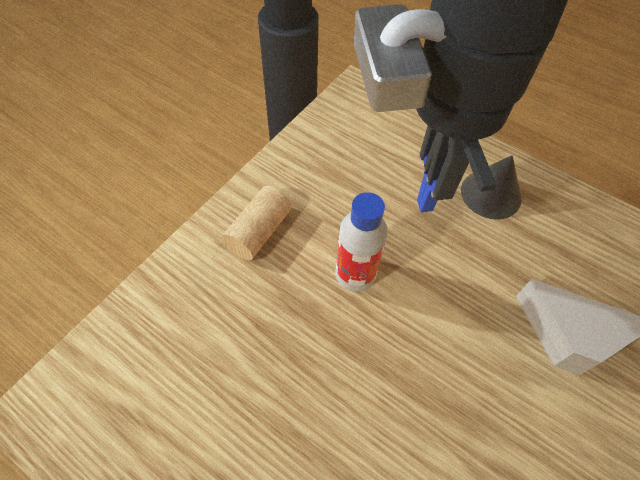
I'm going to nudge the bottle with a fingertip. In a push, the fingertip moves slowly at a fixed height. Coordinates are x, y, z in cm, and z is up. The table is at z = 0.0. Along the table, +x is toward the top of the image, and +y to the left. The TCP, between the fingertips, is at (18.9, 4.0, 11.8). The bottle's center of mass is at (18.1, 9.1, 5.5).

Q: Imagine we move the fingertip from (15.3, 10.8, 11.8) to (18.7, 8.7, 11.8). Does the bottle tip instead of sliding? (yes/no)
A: yes
